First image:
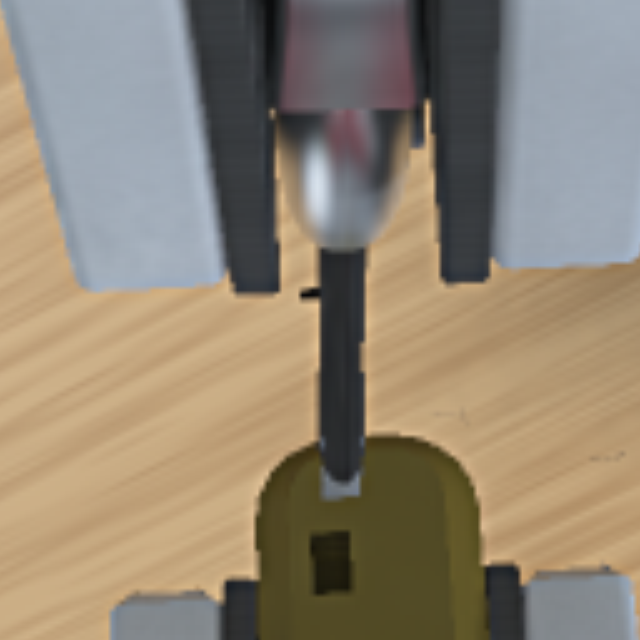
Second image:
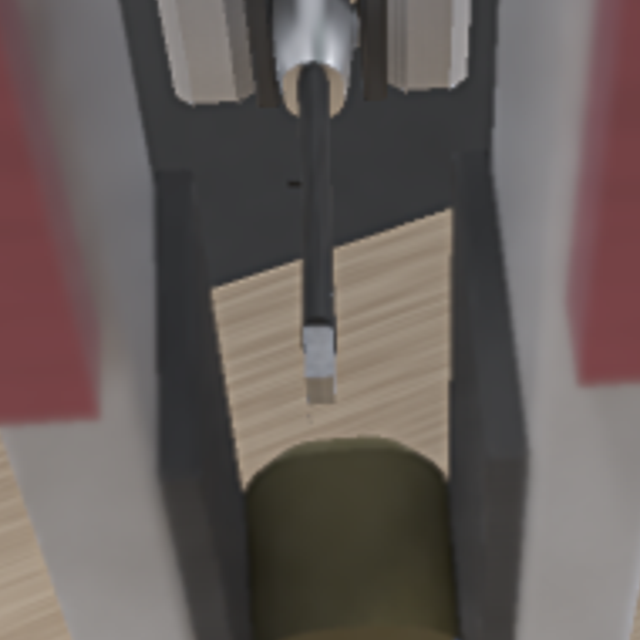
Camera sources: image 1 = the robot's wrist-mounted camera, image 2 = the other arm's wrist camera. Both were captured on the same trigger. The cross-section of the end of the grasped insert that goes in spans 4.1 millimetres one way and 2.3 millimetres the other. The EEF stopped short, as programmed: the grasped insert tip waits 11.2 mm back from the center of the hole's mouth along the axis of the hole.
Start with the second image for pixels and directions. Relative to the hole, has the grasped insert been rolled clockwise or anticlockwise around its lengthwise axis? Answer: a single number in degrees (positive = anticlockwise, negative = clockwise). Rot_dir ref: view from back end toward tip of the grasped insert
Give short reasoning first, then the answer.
Across its tip, its midline runs from (306, 391) to (334, 390)
Matched to the hole, that would run from (306, 391) to (334, 390)
So it's rolled about 0°
So: 0

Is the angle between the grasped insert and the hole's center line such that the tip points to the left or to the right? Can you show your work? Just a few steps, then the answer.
Tip at (320, 390)
30 mm back along its center line: (313, 92)
If it were straight, that would be at (299, 87)
The difference has a component of 13.7 px to the right
At about 11.73 px/mm, that's 13.7 / 11.73 = 1.2 mm
Its back end leans asin(1.2 / 30) = 2° that way, so its tip points to the left
So: left

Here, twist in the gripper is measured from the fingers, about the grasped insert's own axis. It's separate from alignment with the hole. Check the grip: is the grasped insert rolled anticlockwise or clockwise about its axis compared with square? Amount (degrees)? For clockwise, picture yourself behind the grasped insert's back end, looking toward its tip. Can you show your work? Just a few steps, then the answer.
Across its tip, its midline runs from (306, 391) to (334, 390)
Square in the fingers, that would run from (306, 391) to (334, 390)
So it's rolled about 0°
So: 0 degrees

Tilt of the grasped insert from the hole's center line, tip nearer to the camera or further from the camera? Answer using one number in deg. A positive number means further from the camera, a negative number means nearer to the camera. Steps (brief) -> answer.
Tip at (320, 390)
30 mm back along its center line: (313, 92)
If it were straight, that would be at (299, 87)
The difference has a component of 5.1 px further from the camera
At about 8.3 px/mm, that's 5.1 / 8.3 = 0.6 mm
Its back end leans asin(0.6 / 30) = 1° that way, so its tip points nearer to the camera
So: -1

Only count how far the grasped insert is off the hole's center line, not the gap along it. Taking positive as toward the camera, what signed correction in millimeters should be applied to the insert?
+1.1 mm

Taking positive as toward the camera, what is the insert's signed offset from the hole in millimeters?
-1.1 mm

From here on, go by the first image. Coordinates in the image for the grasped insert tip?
(340, 469)

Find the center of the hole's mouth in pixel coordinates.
(331, 562)

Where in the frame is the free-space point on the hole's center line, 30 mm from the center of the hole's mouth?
(310, 333)

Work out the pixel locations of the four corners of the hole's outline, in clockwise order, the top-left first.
(310, 533), (349, 530), (352, 592), (312, 594)

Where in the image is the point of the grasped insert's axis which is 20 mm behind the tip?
(341, 297)

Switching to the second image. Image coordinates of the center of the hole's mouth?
(314, 509)

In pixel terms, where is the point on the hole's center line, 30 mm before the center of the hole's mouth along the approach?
(293, 187)

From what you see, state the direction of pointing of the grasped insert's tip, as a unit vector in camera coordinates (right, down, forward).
[0.04, 0.93, -0.36]

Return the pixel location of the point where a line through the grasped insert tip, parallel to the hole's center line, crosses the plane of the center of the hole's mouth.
(328, 515)

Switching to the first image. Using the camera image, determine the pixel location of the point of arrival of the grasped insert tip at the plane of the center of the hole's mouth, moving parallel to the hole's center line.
(346, 546)
